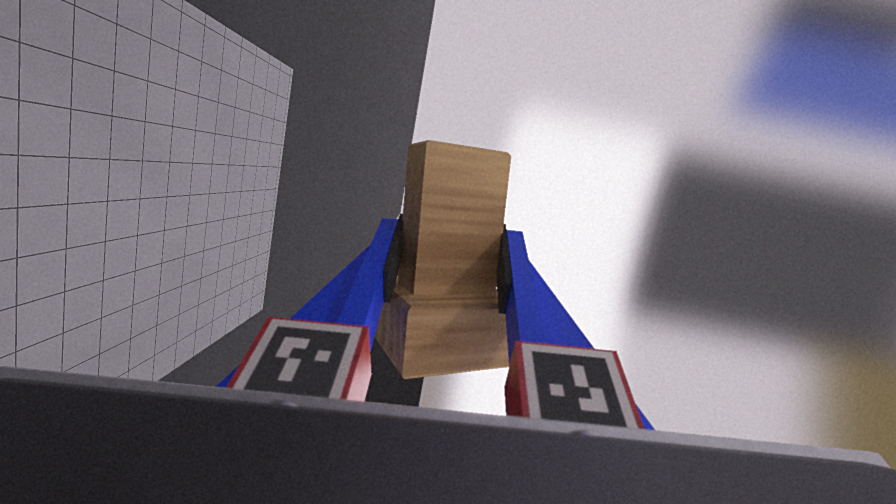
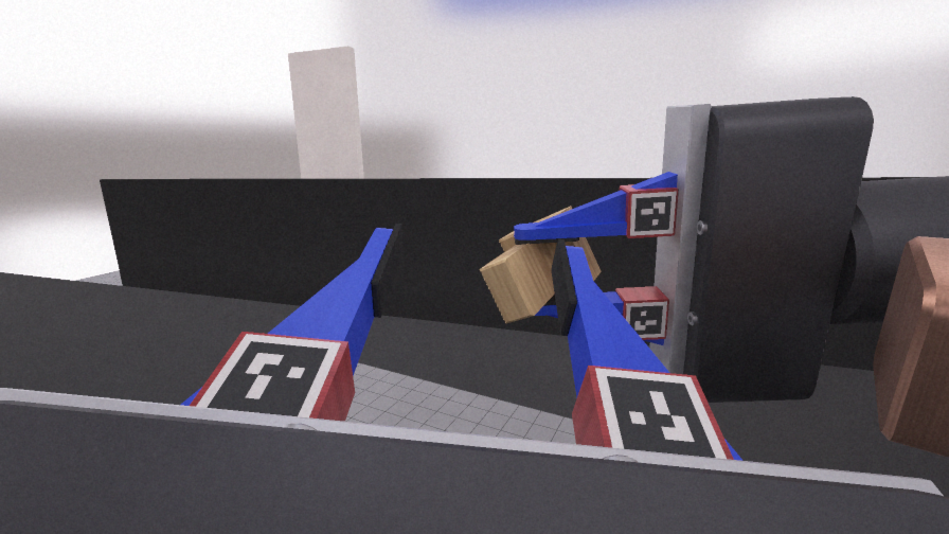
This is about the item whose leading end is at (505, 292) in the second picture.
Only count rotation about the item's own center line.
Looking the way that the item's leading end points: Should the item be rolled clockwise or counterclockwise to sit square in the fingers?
counterclockwise
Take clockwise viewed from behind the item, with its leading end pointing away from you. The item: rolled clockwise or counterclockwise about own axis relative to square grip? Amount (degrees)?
clockwise, 25.4°
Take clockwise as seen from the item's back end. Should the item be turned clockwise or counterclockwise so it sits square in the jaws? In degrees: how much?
counterclockwise, 25.4°
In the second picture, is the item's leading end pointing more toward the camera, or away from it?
toward
